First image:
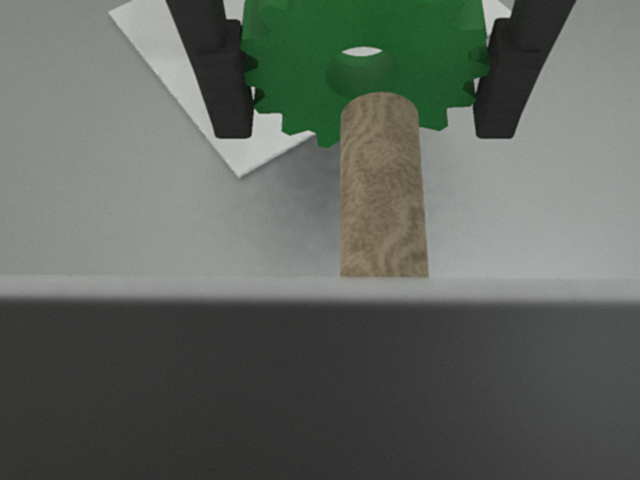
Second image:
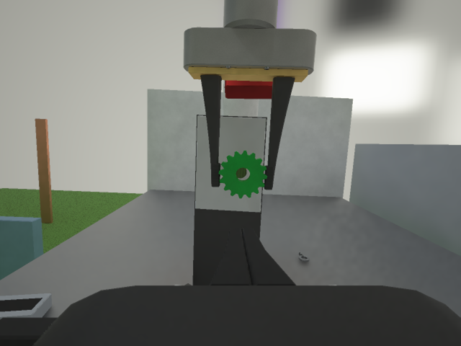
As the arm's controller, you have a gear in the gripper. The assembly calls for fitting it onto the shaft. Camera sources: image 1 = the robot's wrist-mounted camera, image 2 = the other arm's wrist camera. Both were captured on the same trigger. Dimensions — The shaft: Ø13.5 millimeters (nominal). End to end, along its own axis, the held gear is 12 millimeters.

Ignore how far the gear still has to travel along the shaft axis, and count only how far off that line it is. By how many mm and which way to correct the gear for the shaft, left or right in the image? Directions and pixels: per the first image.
2.8 mm right
